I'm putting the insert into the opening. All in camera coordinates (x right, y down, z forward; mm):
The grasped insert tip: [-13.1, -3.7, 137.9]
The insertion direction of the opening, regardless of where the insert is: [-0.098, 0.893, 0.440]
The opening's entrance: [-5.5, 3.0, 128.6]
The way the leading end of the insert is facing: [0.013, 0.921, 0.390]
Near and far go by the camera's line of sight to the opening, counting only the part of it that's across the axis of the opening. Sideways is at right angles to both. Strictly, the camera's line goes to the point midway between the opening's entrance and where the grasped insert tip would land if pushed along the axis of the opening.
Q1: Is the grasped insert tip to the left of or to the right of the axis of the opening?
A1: Left
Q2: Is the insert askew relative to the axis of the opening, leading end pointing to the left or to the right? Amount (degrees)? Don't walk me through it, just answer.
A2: 6.2° right
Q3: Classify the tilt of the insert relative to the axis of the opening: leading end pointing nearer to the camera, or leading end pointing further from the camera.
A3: Nearer
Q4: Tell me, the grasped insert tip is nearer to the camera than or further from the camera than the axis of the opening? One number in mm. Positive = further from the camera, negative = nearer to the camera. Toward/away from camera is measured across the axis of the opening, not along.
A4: 11.5
